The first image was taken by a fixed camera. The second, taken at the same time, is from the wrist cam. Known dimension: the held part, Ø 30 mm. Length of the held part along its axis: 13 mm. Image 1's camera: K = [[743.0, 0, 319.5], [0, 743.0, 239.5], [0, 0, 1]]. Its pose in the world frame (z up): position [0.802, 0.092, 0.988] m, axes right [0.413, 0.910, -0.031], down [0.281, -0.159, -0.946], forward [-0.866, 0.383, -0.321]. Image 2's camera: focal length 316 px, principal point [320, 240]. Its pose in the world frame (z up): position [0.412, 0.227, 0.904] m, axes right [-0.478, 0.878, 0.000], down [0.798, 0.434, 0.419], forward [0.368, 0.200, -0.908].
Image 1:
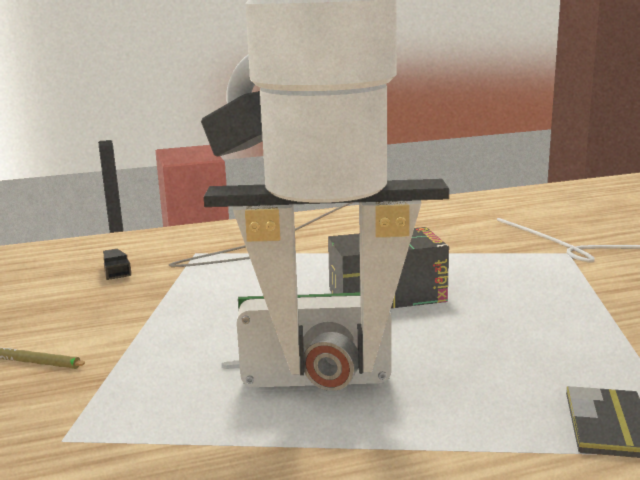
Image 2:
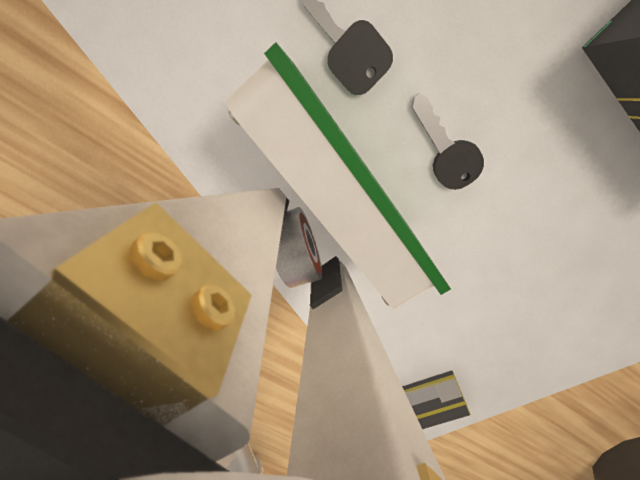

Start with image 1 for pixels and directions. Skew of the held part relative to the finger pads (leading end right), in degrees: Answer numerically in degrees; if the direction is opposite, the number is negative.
19
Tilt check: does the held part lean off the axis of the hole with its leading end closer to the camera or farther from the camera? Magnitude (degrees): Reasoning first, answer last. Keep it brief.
Leading end at [334, 356]
10 mm back along its center line: [329, 364]
If it were straight, that would be at [335, 364]
The difference has a component of 0.4 px closer to the camera
At about 1.62 px/mm, that's 0.4 / 1.62 = 0.2 mm
Its back end leans asin(0.2 / 10) = 1° that way, so its leading end points farther from the camera
Answer: Farther, 1°
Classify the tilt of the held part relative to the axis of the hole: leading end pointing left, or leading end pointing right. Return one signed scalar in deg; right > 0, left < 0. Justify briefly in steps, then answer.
Leading end at [334, 356]
10 mm back along its center line: [329, 364]
If it were straight, that would be at [335, 364]
The difference has a component of 5.9 px left
At about 1.81 px/mm, that's 5.9 / 1.81 = 3.3 mm
Its back end leans asin(3.3 / 10) = 19° that way, so its leading end points right
Answer: 19
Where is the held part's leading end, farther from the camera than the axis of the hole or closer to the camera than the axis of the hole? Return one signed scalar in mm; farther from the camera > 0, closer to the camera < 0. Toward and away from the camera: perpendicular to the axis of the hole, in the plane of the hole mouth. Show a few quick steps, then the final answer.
Image 1: leading end at [334, 356], hole at [328, 345]
Image 2: leading end at [310, 242], hole at [334, 216]
Let g be the gap along the axis, d the offset away from image 1's camera, and s the offset to the right in image 1
s ≈ 3.2 mm
In image 1 it looks 6.0 mm out along the axis: 0.45 g + 0.89 d - 0.01 s = 6.0
In image 2 it looks 13.8 mm out along the axis: 0.98 g - 0.17 d - 0.05 s = 13.8
Solving: g = 14.2 mm, d = -0.4 mm
Answer: -0.4
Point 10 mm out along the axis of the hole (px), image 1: [328, 353]
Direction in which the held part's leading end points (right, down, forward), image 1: [0.31, -0.30, 0.90]
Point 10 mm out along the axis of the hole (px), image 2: [314, 230]
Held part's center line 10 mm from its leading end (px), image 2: [287, 250]
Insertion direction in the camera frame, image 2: [0.79, -0.55, -0.26]
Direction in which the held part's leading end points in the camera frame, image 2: [0.95, -0.30, -0.12]
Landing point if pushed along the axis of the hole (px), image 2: [339, 222]
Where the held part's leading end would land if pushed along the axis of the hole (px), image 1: [333, 345]
